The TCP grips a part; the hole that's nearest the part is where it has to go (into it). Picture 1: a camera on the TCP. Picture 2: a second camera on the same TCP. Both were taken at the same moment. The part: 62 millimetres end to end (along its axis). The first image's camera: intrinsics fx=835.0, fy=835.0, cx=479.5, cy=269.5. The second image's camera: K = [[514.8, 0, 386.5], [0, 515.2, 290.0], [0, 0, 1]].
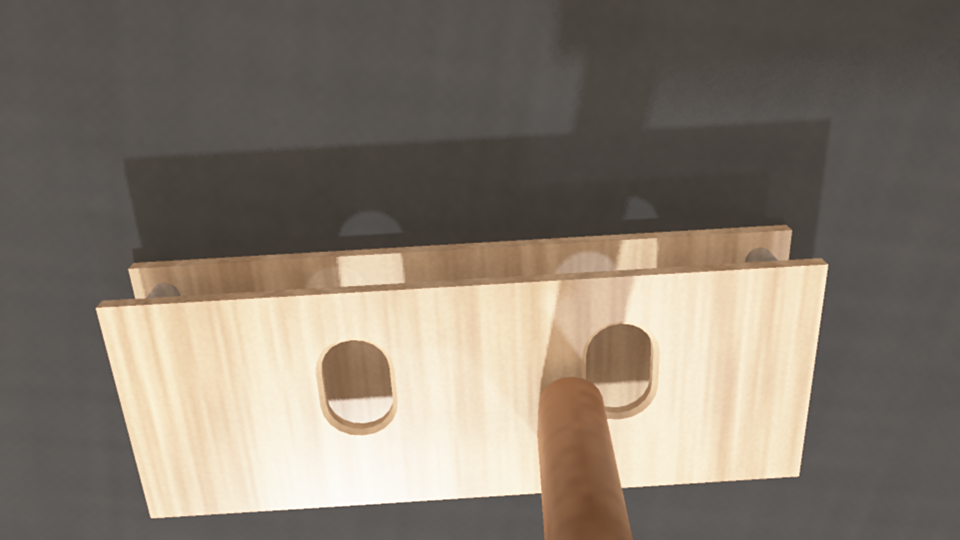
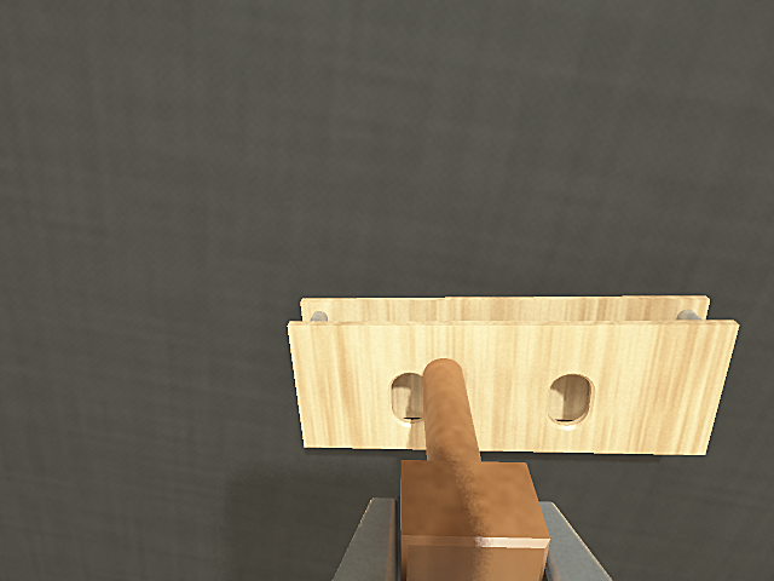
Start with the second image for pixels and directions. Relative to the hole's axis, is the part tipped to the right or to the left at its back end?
Right
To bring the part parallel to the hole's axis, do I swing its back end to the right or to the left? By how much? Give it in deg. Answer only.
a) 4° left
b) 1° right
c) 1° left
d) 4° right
a
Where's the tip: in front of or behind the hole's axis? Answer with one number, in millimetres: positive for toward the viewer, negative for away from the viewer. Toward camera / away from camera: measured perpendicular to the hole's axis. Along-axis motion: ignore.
8
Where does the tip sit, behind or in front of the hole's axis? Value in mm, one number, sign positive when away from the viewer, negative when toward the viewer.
-8
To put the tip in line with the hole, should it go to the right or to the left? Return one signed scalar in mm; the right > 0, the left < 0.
-9
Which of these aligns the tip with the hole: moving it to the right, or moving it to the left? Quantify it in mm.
9 mm left
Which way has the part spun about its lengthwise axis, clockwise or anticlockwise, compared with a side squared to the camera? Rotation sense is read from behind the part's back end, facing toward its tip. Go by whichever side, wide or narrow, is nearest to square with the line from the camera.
Clockwise
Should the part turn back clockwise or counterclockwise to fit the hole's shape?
counterclockwise
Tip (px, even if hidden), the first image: (569, 418)
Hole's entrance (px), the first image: (620, 371)
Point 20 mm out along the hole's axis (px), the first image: (646, 441)
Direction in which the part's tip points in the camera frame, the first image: [0.02, -0.41, 0.91]
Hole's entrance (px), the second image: (410, 400)
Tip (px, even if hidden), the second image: (442, 383)
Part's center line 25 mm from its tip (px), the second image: (450, 444)
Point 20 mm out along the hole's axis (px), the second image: (407, 448)
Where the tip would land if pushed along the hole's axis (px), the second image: (442, 379)
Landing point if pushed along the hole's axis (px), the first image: (567, 411)
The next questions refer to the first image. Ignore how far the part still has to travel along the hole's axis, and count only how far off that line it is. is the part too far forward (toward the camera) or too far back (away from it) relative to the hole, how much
too far back, 5 mm
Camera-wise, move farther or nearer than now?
Nearer
